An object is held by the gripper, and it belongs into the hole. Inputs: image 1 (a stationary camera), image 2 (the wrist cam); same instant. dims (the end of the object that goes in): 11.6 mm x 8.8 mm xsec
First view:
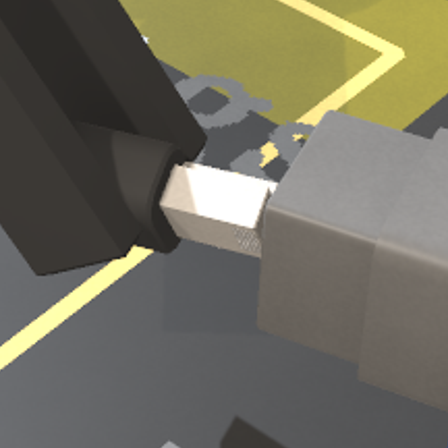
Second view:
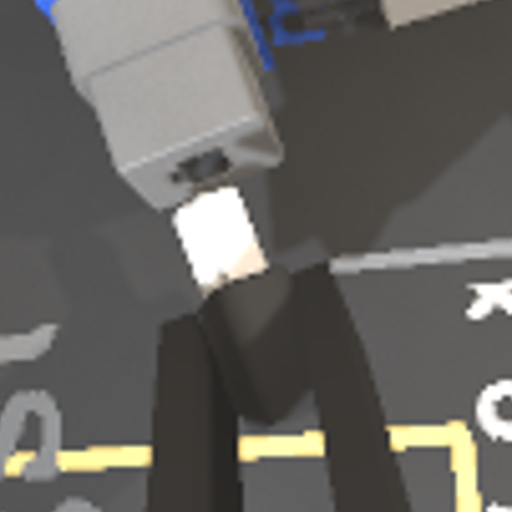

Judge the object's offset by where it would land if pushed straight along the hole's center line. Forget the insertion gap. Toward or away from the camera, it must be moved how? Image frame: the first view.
Toward the camera

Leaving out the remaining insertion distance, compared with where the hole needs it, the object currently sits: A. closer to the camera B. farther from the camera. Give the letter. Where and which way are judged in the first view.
B

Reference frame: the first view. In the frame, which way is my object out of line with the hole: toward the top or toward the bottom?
bottom

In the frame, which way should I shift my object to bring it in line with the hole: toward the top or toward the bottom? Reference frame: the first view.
top

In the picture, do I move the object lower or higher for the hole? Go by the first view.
Move it higher in the picture.

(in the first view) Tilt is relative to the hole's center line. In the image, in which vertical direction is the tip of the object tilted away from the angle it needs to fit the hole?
Up

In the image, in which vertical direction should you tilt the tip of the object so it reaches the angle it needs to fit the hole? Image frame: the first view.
Down

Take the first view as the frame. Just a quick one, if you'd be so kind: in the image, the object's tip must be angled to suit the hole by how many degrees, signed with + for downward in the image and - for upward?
+4°
